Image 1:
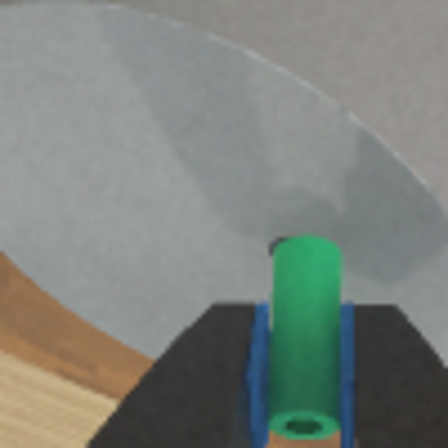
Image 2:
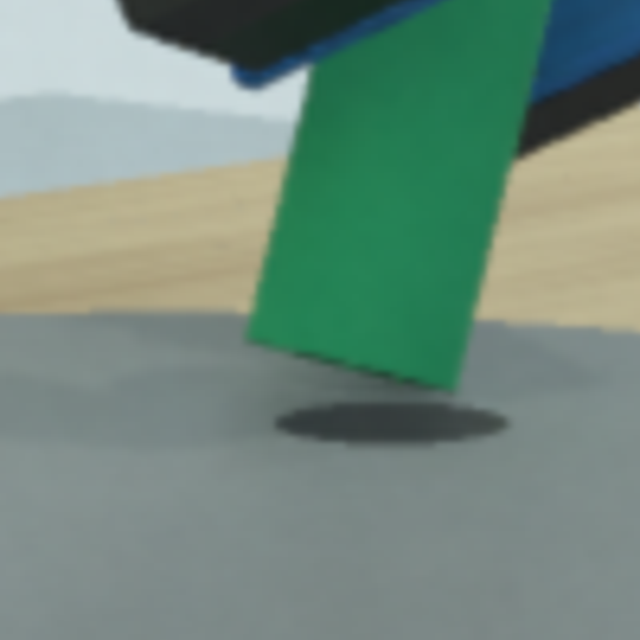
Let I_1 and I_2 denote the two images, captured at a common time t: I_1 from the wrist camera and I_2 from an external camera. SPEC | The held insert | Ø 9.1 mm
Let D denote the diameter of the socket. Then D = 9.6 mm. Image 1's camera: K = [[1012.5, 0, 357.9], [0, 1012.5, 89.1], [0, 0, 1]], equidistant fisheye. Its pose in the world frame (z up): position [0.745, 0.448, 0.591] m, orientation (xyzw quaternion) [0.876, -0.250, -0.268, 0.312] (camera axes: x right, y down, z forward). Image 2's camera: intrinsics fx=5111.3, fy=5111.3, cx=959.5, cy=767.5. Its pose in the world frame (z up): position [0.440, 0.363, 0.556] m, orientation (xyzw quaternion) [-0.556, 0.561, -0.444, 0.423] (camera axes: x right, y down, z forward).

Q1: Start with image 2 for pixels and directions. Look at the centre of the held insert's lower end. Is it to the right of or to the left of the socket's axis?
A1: Left
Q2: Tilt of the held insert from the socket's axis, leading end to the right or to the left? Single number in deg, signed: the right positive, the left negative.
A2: -14.1
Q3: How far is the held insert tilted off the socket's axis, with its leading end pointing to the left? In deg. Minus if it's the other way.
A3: 14.1
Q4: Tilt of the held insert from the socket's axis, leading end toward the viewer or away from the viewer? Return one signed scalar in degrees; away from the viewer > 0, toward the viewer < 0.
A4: -12.4
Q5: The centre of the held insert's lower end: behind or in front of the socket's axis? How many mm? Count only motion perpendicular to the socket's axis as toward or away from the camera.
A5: Behind, 4 mm
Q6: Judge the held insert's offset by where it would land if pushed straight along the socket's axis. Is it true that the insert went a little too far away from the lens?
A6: Yes
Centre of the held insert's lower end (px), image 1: (308, 254)
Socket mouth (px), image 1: (300, 259)
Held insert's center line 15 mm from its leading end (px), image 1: (305, 353)
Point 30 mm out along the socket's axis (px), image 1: (217, 446)
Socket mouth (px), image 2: (391, 422)
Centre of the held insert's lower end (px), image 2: (350, 366)
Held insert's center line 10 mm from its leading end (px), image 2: (407, 132)
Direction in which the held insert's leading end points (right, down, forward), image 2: [-0.24, 0.97, 0.01]
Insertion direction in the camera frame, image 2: [-0.02, 0.97, 0.25]
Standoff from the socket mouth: 2 mm
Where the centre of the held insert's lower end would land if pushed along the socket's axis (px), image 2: (350, 404)
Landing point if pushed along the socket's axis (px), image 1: (312, 245)
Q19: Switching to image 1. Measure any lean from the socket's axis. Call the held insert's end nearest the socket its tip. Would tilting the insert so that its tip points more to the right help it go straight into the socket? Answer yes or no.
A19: yes
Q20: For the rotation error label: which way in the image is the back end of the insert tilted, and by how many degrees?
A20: Right, 18.3°
